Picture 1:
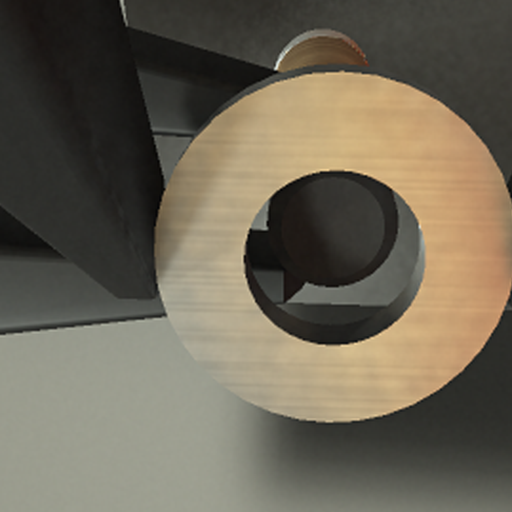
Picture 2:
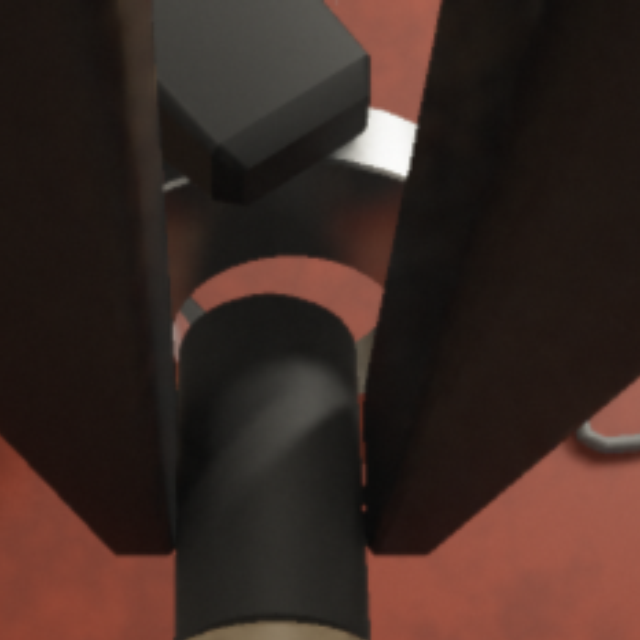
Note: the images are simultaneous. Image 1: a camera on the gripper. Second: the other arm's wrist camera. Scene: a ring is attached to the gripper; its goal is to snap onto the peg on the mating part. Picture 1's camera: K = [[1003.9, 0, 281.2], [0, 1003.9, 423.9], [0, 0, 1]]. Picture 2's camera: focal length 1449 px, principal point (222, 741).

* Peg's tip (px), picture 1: (332, 229)
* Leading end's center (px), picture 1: (333, 244)
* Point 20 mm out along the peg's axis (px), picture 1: (337, 290)
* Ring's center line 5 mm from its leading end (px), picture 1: (334, 258)
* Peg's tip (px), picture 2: (267, 341)
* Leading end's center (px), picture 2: (287, 341)
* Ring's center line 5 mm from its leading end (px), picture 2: (285, 295)
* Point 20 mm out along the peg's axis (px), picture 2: (264, 168)
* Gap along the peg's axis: 0.2 mm
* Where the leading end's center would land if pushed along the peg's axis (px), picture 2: (287, 342)
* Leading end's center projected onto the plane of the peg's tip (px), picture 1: (333, 243)

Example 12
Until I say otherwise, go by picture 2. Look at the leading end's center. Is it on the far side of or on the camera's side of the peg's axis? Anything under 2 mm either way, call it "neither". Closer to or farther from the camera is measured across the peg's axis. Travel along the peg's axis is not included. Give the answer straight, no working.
neither

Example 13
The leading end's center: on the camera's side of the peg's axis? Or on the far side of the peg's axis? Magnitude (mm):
0.2 mm to the far side
